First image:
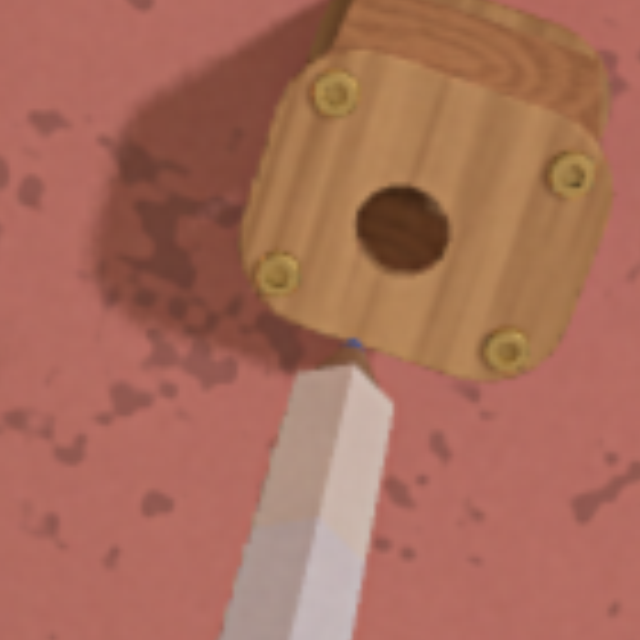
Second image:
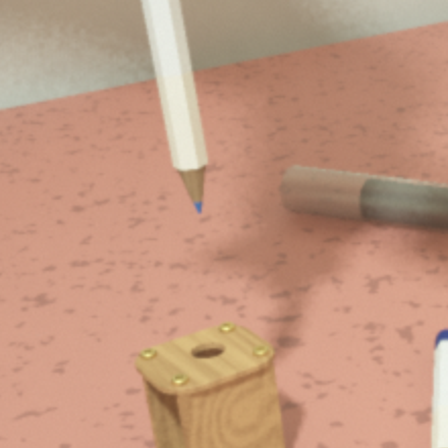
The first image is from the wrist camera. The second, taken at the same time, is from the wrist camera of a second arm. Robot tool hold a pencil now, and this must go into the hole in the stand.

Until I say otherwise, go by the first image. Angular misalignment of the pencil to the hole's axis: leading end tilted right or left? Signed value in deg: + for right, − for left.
-1

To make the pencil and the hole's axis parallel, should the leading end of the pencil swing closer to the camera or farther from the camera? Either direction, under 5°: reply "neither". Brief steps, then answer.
If it were straight, the pencil would be seen about 23° from end-on
It's seen about 25° from end-on
Its tail end leans 25 - 23 = 2° farther from the camera, so its leading end points closer to the camera
=> neither

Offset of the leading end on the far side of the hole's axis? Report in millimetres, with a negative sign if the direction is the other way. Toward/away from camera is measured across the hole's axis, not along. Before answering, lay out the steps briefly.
The first image: leading end at (354, 343), hole at (401, 231)
The second image: leading end at (199, 212), hole at (208, 350)
Let g be the gap along the axis, d the offset away from the first image's camera, and s the offset to the right in the first image
s ≈ -1.7 mm
In the first image it looks 10.4 mm out along the axis: 0.34 g + 0.94 d + 0.01 s = 10.4
In the second image it looks 38.3 mm out along the axis: 0.9 g + 0.39 d - 0.2 s = 38.3
Solving: g = 44.3 mm, d = -4.9 mm
=> -4.9
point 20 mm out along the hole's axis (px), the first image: (384, 298)
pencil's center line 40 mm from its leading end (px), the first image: (297, 578)
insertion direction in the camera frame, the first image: [0.00, -0.39, 0.92]
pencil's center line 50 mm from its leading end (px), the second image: (166, 30)
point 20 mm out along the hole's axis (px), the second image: (198, 289)
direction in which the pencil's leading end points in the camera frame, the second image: [0.08, 0.89, 0.44]
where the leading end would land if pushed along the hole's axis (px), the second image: (221, 353)
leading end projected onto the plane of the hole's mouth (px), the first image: (398, 185)

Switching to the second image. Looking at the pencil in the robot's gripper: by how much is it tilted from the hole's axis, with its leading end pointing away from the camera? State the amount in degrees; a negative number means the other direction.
-1

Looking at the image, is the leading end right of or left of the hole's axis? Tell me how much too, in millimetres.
right, 3.7 mm

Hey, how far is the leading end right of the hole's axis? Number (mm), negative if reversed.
3.7
